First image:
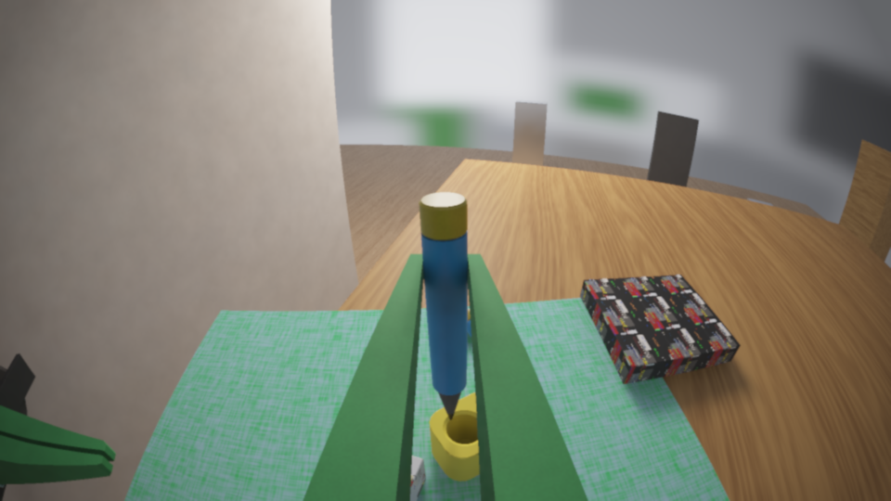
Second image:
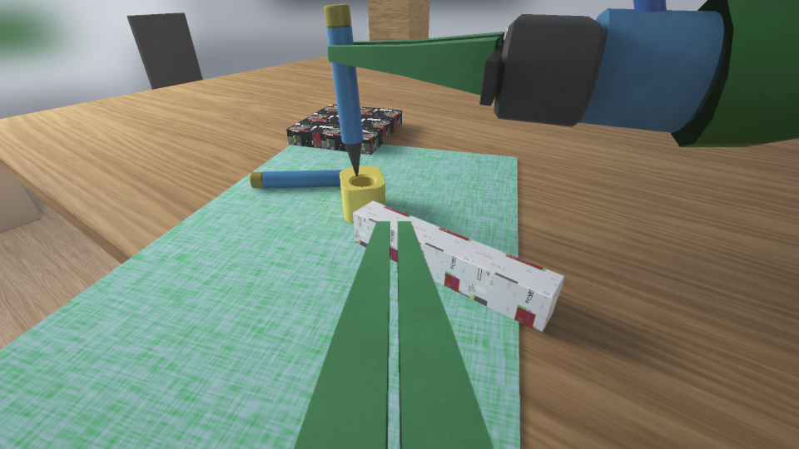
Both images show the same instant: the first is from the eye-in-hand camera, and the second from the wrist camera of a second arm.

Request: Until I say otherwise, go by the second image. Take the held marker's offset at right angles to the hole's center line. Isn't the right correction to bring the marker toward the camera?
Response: No

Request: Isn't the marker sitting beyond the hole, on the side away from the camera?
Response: No

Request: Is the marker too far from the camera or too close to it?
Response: Too close to the camera, by 6.7 mm.

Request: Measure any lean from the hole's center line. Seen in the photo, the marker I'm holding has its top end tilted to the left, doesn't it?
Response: Yes

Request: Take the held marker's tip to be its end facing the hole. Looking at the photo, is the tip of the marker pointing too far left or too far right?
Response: It's pointing too far right.

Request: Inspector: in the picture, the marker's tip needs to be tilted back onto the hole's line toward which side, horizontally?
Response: Left

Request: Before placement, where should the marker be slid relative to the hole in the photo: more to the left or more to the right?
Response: It should be slid more to the right.

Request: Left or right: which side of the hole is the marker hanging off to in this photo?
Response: left

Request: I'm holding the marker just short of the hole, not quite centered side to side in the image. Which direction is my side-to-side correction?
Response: Rightward.
